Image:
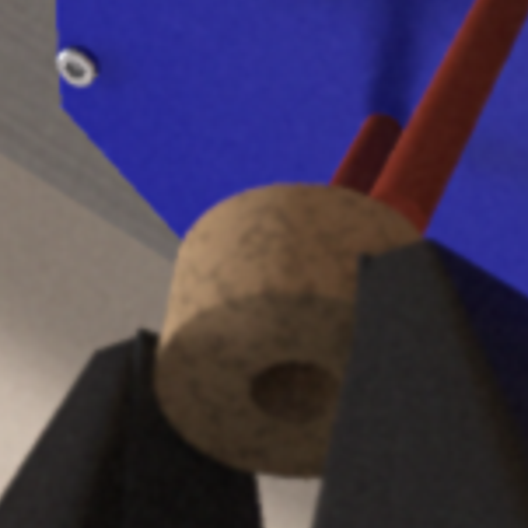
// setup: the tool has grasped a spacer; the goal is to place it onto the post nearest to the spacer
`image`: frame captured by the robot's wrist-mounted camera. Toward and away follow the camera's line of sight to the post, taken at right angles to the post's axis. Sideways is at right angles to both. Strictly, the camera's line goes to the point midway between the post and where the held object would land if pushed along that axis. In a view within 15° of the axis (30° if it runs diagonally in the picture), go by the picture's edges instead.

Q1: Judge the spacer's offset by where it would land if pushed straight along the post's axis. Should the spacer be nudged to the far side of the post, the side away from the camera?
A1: Yes

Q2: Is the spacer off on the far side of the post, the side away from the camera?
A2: No

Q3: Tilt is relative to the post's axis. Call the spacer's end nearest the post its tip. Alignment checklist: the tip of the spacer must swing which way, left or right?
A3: right

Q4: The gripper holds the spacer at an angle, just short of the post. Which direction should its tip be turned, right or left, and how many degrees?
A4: Right, 16 degrees
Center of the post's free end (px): (394, 219)
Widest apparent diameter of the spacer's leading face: 263 px
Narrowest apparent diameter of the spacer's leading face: 188 px
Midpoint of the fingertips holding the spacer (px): (300, 319)
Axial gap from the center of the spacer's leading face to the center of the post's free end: 14.5 mm
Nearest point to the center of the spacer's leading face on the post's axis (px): (342, 325)
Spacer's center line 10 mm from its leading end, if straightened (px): (263, 364)
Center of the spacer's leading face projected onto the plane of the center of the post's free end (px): (363, 177)
